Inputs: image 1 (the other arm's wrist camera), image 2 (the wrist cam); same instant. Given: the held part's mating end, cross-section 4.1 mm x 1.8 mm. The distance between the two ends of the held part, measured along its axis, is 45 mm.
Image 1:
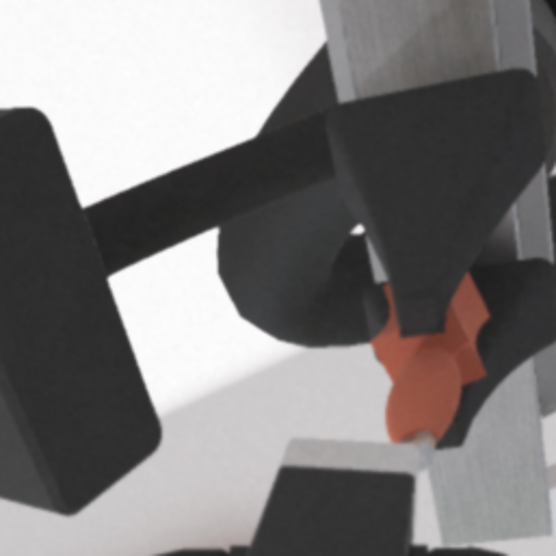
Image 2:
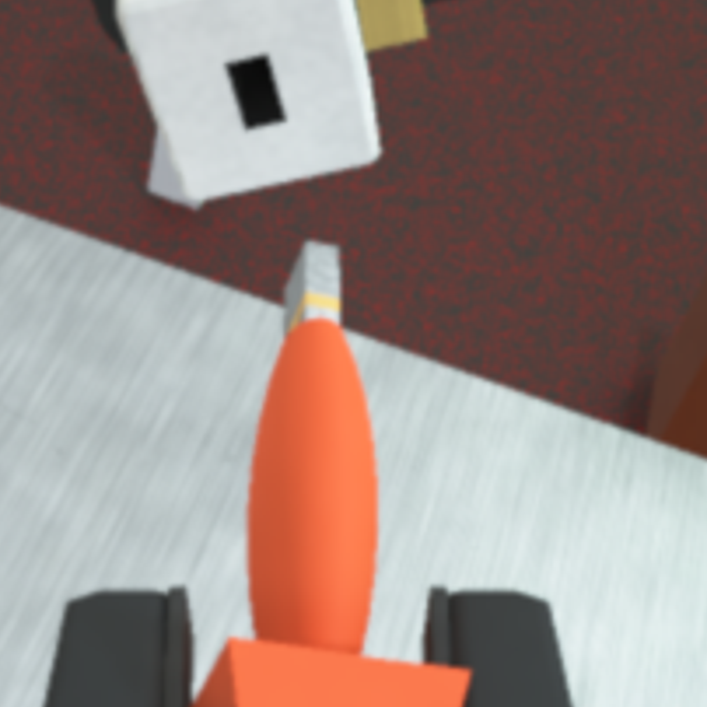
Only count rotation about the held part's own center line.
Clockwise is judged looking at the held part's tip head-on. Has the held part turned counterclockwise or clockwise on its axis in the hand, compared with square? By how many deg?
Counterclockwise, 17°

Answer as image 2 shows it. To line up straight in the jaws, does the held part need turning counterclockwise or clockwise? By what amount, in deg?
Counterclockwise, 17°

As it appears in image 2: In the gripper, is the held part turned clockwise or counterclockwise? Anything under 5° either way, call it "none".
Clockwise
